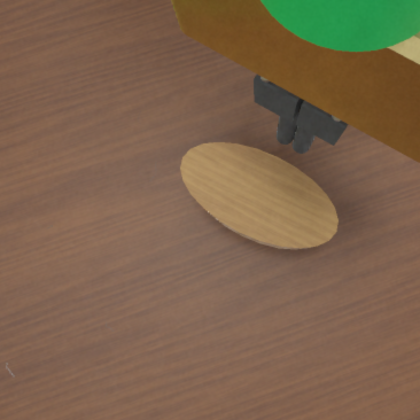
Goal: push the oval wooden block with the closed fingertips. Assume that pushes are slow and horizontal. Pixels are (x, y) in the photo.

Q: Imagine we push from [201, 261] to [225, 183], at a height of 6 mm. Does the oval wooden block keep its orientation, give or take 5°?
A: No
